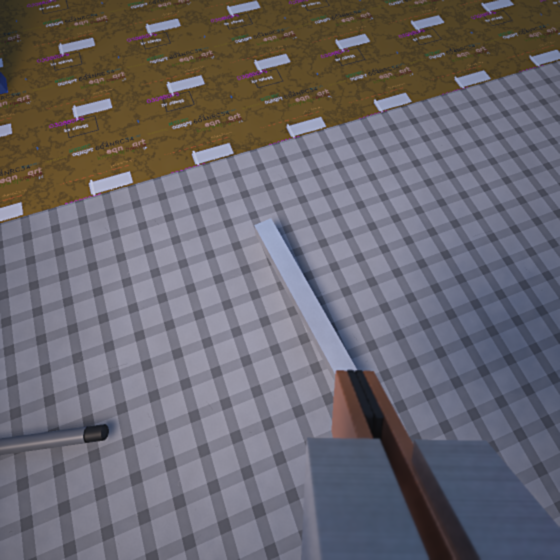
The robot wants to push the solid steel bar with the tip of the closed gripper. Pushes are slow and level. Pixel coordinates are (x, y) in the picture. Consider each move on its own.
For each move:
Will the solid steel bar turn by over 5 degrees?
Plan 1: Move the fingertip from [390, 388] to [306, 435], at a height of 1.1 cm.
Yes
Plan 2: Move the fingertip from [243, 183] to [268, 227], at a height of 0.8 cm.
No
